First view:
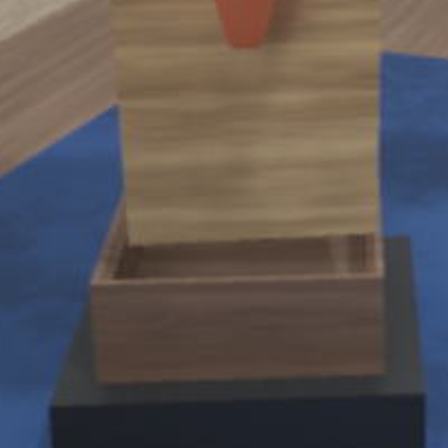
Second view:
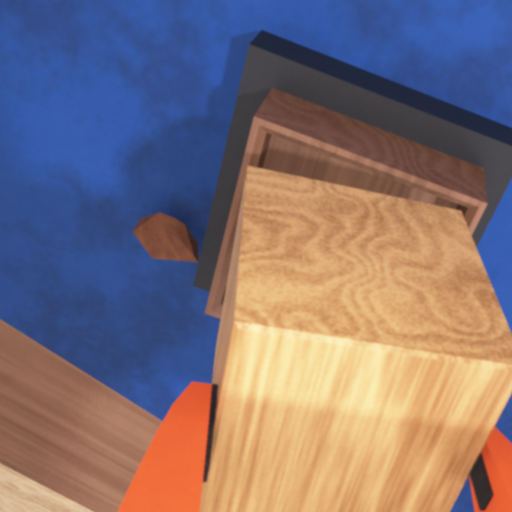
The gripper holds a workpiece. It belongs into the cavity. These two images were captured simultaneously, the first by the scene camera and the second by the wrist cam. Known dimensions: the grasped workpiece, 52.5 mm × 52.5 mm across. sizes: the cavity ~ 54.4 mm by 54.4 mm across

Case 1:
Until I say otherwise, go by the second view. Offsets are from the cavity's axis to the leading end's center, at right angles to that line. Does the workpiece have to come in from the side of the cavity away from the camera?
No
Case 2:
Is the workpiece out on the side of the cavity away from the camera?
No
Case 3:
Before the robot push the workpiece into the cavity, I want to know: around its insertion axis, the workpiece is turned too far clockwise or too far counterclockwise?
Too far counterclockwise
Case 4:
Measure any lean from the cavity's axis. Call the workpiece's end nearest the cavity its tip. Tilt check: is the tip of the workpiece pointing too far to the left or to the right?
left
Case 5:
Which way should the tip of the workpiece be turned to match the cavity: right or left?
Right
